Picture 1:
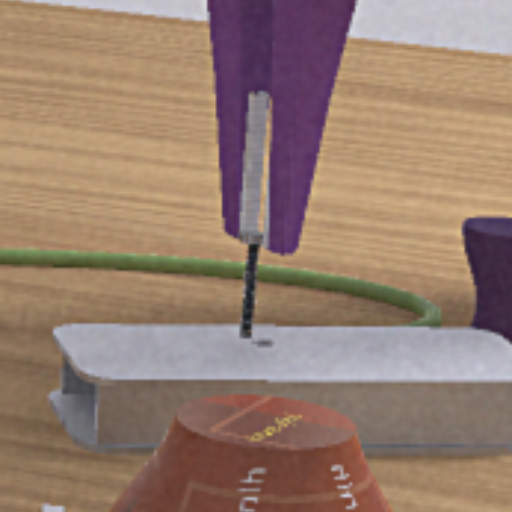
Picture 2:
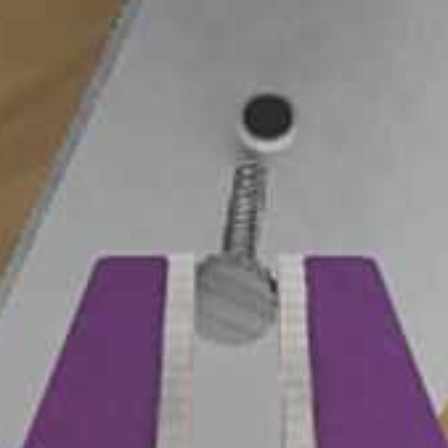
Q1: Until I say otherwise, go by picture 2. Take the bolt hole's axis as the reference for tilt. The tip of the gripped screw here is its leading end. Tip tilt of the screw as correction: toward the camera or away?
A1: As correction, the tip should be tilted 4° toward the camera.
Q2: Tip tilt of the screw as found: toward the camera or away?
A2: As found, the tip is tilted 4° away from the camera.
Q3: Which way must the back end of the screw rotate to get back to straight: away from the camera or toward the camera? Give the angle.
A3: Away from the camera, 4°
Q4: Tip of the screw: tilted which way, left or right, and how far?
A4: 3° to the right
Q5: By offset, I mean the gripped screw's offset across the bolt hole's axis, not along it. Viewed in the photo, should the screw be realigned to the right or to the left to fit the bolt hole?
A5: Right
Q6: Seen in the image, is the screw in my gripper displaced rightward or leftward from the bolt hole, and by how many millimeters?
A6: Leftward, 1.3 mm
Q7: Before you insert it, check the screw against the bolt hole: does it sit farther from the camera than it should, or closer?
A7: Farther
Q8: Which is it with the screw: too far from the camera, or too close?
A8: Too far from the camera, 4.4 mm.
